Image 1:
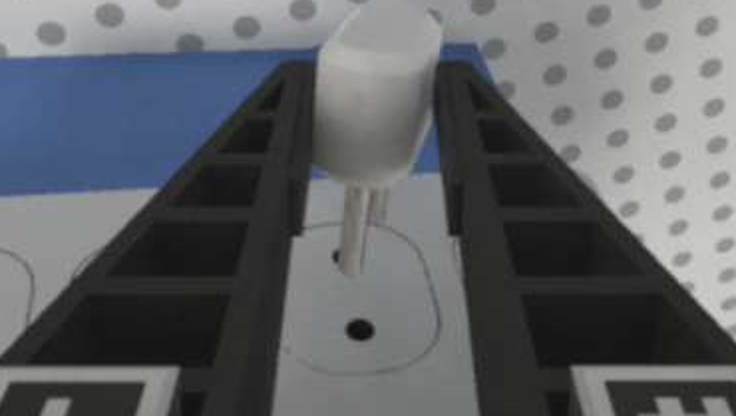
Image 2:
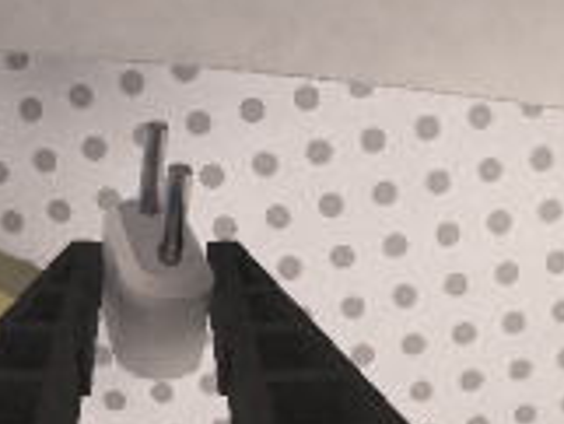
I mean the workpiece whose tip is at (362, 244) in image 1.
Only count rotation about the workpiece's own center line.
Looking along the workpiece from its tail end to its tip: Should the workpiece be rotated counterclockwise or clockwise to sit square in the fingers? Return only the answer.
counterclockwise
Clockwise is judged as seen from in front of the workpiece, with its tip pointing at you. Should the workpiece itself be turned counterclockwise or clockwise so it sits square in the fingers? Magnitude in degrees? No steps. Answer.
11.7° clockwise
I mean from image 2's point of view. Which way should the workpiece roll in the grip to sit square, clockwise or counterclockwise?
clockwise
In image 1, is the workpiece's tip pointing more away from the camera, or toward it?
away
